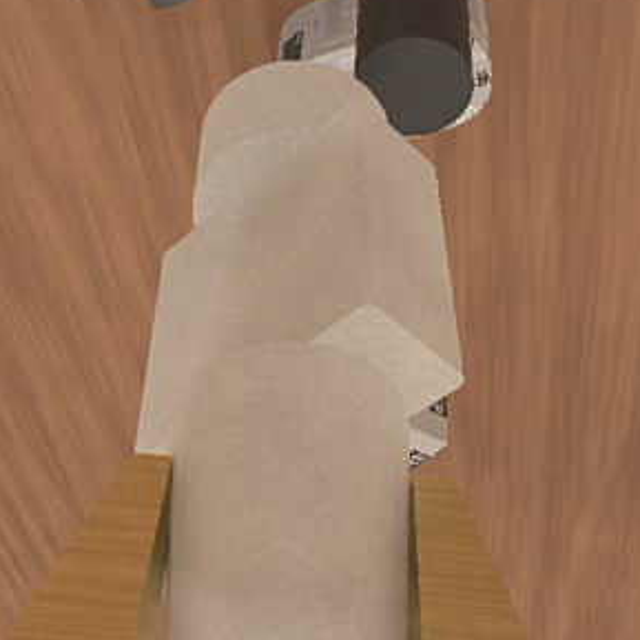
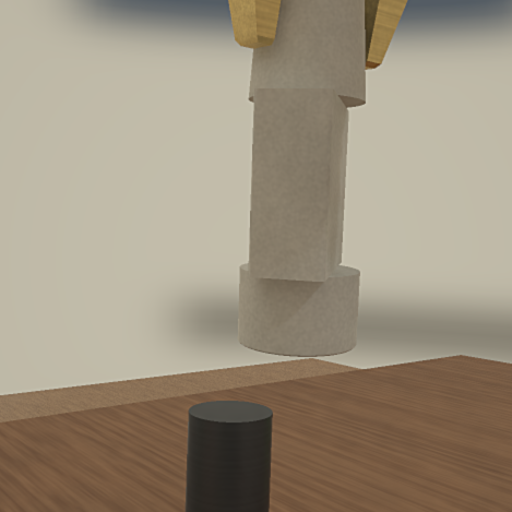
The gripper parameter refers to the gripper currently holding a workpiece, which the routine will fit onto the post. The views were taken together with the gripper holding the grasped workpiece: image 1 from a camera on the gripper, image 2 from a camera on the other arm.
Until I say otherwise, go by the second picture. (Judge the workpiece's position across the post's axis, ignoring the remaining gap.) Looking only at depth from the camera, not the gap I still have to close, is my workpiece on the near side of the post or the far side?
It's on the far side.
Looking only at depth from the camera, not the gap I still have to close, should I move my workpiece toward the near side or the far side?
Toward the near side.
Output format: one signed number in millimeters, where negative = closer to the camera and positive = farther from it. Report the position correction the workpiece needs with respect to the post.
-8.2
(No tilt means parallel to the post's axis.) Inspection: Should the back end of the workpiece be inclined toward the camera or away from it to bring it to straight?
The back end should be inclined 6° away from the camera.
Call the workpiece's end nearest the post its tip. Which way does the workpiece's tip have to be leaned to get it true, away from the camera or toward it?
Toward
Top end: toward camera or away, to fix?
away
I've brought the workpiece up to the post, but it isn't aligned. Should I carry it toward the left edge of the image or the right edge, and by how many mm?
The left edge, 12.4 mm
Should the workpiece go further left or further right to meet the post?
left
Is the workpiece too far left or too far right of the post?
right
